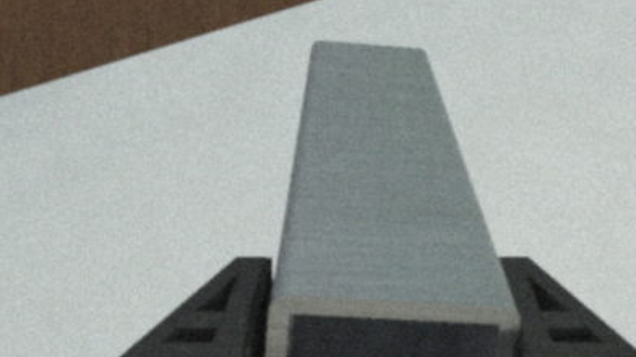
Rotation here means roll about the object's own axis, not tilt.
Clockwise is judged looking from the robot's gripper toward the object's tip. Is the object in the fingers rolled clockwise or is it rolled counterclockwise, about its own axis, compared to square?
clockwise
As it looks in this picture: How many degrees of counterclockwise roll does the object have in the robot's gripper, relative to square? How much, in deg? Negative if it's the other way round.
-6
